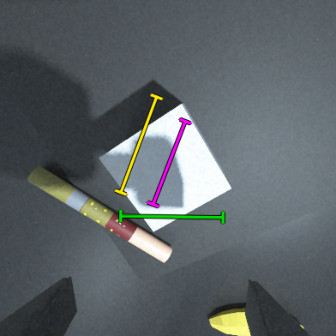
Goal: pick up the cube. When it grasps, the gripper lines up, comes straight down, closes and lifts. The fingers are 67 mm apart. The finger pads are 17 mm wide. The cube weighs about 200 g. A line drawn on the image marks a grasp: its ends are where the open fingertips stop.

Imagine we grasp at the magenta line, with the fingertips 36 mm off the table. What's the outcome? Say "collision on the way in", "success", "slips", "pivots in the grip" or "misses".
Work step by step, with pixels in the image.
Open fingertips: (153, 204) and (185, 121)
Way in: a finger hits the cube at (171, 118).
Answer: collision on the way in
